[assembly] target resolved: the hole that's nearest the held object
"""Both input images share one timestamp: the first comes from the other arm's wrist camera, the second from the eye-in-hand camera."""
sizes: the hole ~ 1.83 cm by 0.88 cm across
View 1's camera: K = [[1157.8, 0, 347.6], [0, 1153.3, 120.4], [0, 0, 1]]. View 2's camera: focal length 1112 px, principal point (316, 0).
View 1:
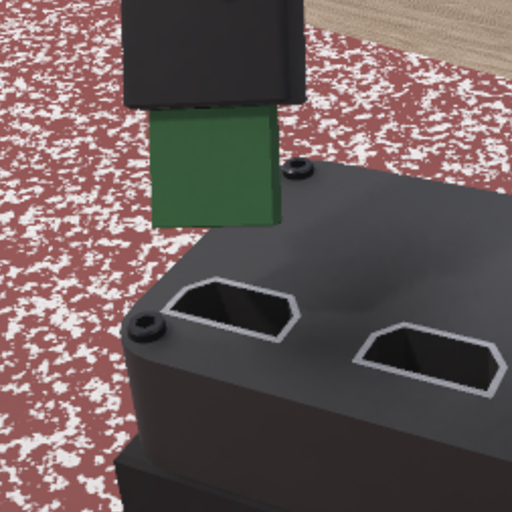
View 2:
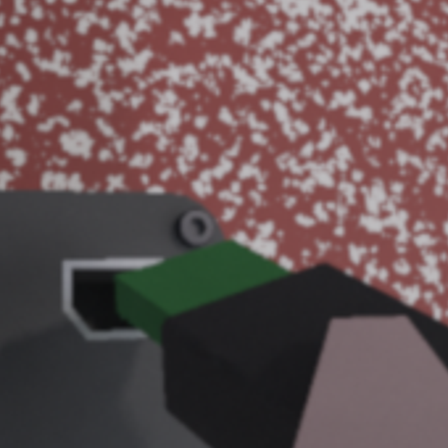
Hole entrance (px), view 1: (236, 306)
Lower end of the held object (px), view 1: (220, 225)
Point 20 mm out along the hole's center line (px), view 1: (221, 192)
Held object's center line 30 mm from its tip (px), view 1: (214, 18)
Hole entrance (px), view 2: (134, 298)
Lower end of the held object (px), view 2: (176, 284)
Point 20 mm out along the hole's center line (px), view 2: (186, 278)
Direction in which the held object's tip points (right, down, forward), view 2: [-0.61, -0.14, 0.78]
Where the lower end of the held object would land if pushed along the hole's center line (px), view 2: (140, 298)
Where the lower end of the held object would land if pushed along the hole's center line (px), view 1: (231, 305)
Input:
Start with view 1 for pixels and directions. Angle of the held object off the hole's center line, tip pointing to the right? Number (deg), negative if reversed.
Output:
-6
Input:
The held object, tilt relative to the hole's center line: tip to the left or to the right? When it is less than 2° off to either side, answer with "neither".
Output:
Left
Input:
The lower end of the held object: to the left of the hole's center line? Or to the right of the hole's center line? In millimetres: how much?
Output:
Left, 0.7 mm
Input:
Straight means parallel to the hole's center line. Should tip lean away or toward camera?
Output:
away
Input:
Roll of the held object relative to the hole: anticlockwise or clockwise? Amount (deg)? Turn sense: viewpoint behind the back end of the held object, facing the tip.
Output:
Anticlockwise, 15°
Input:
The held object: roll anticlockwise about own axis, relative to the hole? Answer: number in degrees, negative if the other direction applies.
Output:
+15
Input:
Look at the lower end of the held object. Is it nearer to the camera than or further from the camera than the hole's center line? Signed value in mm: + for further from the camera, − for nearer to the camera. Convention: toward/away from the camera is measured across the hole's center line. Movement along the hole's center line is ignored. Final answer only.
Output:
+0.5
